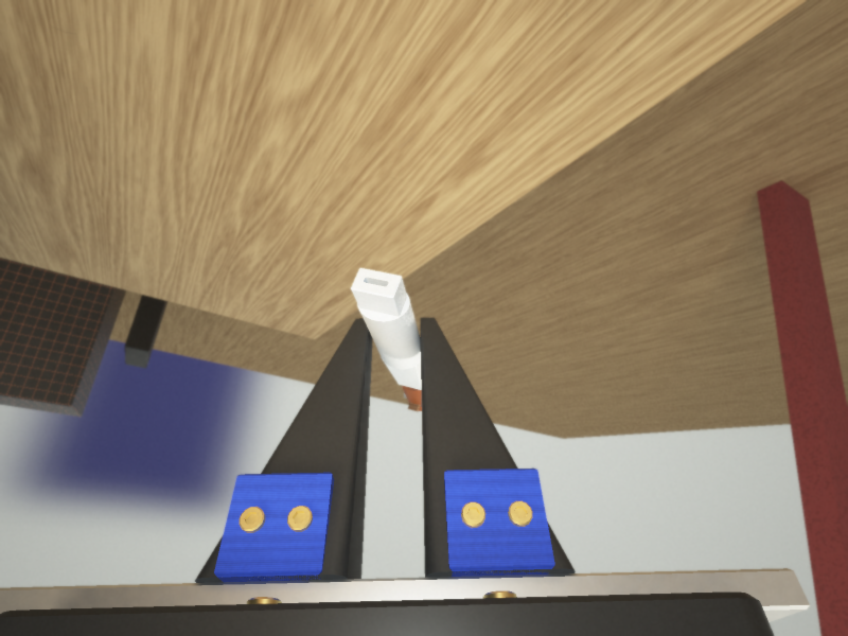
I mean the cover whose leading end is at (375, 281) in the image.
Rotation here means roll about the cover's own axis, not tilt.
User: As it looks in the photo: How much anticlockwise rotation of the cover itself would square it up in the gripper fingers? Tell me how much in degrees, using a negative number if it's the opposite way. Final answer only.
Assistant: 18.7
